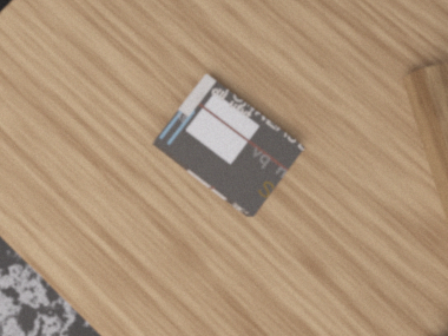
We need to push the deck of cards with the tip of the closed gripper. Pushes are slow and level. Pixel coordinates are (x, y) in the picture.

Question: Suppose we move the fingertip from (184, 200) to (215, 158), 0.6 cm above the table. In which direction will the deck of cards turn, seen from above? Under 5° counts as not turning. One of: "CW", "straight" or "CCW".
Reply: straight
